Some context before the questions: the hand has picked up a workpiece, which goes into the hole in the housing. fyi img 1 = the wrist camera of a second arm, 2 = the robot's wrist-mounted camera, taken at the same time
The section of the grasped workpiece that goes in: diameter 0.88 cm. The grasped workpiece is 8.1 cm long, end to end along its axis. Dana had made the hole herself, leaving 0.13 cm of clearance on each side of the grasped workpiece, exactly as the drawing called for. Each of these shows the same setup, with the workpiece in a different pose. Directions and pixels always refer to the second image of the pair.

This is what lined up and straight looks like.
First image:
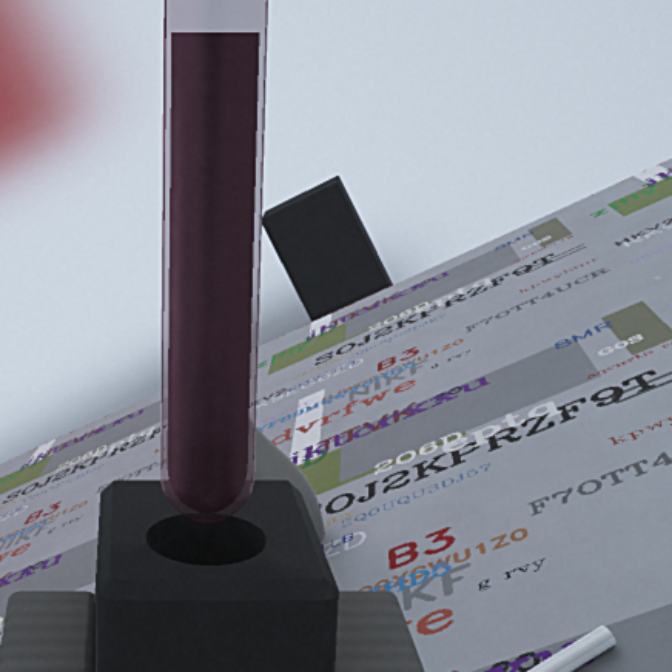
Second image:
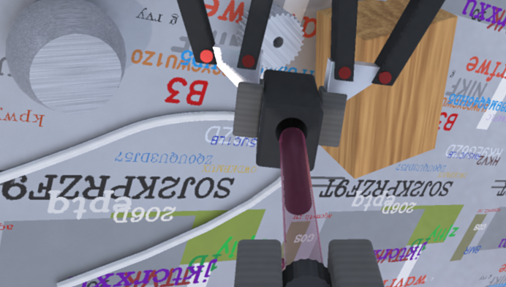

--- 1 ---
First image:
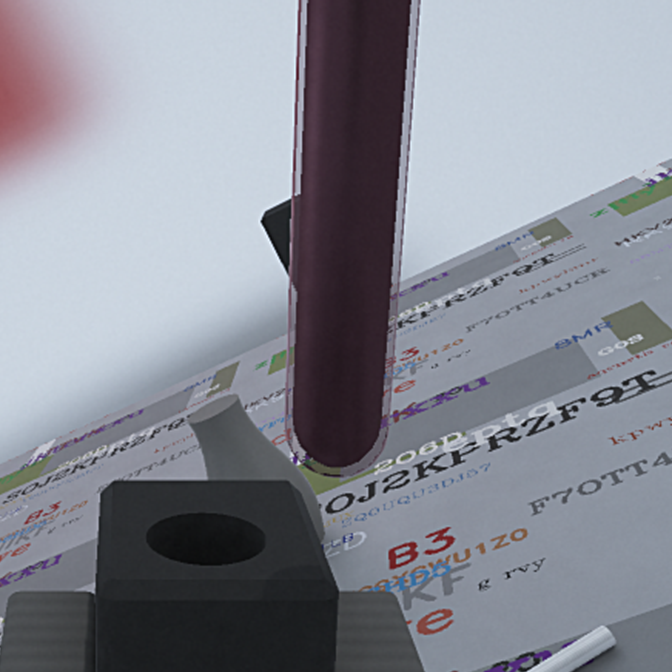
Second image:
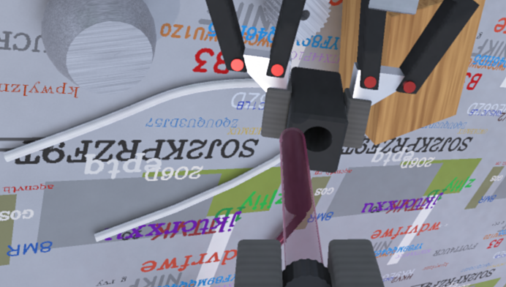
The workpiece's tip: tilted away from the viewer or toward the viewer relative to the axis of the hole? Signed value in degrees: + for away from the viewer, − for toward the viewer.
8

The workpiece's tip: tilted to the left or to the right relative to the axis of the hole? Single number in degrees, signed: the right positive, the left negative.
-3

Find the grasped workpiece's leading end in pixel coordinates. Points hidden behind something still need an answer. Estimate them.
(291, 134)

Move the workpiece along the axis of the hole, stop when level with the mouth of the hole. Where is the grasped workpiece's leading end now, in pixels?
(291, 120)

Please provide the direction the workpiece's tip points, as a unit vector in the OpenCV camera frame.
[-0.01, -0.39, 0.92]

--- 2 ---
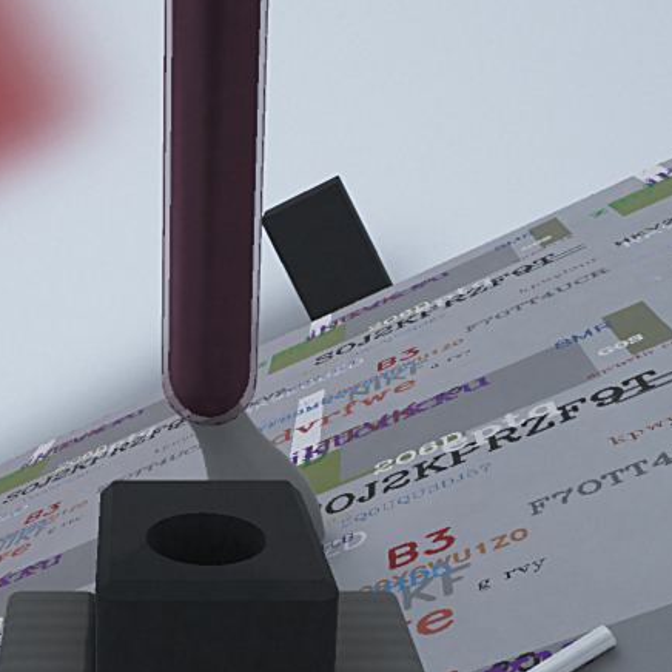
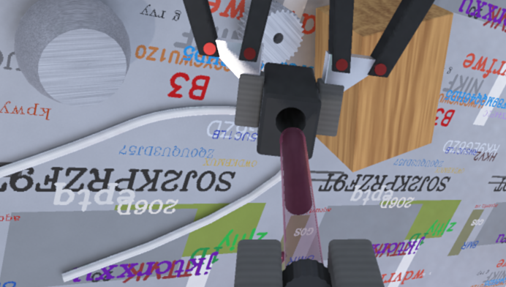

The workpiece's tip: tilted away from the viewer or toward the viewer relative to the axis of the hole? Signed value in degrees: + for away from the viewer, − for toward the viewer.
0

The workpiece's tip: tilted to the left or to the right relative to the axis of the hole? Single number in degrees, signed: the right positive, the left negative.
0

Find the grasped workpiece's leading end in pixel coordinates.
(292, 134)

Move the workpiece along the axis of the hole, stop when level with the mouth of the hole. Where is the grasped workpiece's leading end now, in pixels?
(290, 121)

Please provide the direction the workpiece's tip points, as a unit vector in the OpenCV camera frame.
[-0.01, -0.39, 0.92]

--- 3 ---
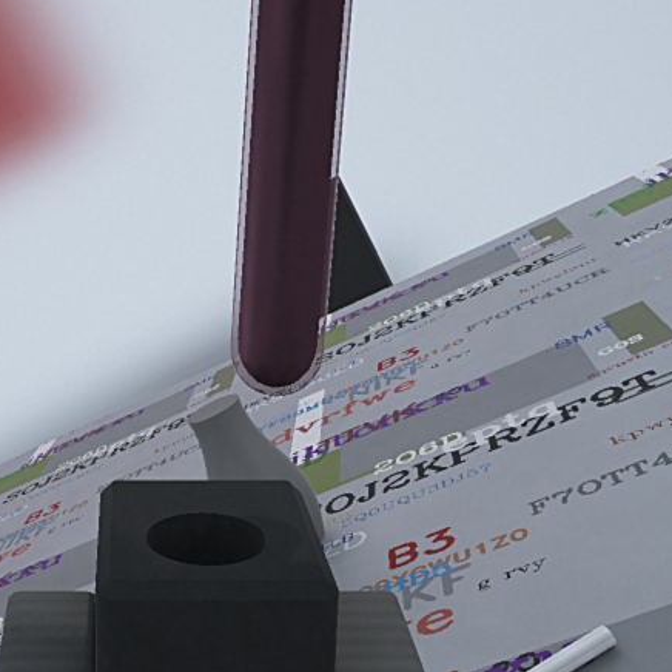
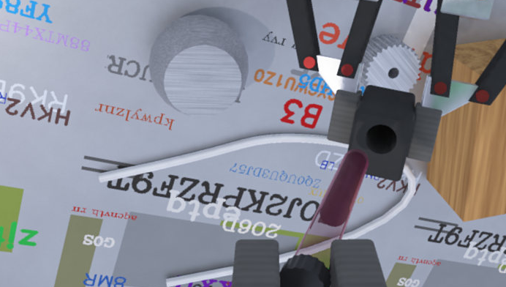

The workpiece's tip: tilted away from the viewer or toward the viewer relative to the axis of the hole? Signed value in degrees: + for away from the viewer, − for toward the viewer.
0

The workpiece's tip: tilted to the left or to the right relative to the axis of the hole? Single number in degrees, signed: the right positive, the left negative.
2

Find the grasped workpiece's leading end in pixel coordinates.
(357, 157)

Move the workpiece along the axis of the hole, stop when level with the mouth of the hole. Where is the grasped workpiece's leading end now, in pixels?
(361, 145)

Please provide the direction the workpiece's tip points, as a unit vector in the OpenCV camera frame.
[0.29, -0.28, 0.92]
